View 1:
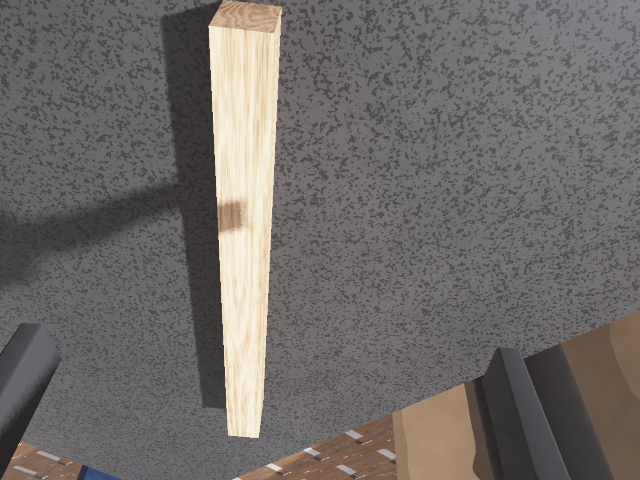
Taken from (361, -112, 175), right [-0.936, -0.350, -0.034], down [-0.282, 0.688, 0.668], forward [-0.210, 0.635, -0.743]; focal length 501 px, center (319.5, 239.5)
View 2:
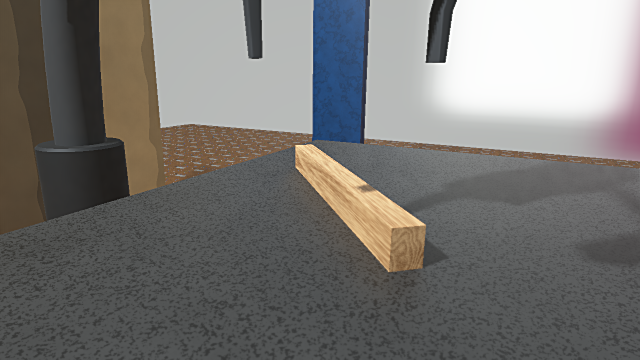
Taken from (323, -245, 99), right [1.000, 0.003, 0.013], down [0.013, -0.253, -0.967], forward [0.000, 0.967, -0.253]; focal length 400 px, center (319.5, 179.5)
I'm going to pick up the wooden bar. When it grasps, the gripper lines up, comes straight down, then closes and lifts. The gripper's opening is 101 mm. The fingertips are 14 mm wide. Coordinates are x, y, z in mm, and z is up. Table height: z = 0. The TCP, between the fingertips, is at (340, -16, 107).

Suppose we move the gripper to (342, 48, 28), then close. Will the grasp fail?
Yes

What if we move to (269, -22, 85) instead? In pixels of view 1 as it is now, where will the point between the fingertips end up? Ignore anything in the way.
(522, 336)

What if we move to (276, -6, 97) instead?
(480, 396)

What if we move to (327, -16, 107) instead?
(322, 366)

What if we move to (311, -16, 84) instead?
(381, 309)

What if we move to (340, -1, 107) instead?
(253, 386)

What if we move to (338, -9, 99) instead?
(275, 344)

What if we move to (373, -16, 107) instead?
(127, 319)
